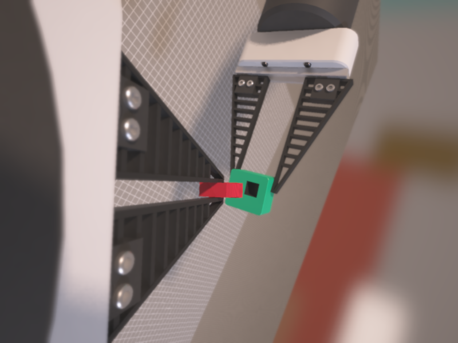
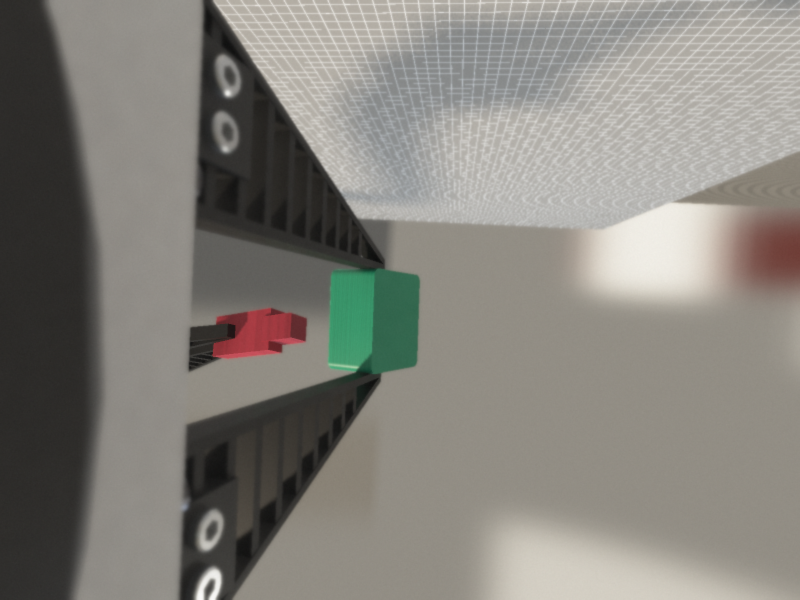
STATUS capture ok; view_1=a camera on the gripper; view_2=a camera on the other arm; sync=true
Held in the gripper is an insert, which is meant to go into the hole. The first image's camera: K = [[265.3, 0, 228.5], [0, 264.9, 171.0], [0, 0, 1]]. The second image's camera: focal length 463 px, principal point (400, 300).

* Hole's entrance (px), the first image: (251, 189)
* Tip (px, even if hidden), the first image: (236, 190)
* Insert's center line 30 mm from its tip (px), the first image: (217, 189)
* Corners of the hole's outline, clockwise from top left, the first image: (246, 180), (259, 183), (256, 197), (244, 194)
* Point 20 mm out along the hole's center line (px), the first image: (238, 190)
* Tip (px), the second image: (299, 327)
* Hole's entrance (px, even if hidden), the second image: (350, 331)
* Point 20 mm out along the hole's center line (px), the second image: (303, 328)
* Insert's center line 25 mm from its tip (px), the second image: (244, 334)
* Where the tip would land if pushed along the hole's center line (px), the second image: (350, 330)
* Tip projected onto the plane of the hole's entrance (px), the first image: (251, 189)

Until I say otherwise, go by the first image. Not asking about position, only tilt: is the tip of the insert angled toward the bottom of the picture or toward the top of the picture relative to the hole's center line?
Down

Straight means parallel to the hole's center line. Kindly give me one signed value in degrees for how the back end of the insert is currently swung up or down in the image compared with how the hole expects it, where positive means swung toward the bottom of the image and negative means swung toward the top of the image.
-2°

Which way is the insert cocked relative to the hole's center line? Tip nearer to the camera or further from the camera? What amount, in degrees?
Further, 10°

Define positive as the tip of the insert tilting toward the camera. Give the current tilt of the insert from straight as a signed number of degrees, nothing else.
-10

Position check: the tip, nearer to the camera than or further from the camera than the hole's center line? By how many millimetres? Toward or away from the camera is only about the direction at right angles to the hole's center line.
0 mm

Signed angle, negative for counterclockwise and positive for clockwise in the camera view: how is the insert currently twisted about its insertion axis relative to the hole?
-12°

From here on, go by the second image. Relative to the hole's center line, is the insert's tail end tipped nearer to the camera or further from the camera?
Nearer

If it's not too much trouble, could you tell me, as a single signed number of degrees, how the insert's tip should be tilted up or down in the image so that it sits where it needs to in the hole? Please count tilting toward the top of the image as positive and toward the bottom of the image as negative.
-9°

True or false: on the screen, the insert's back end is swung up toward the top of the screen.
False
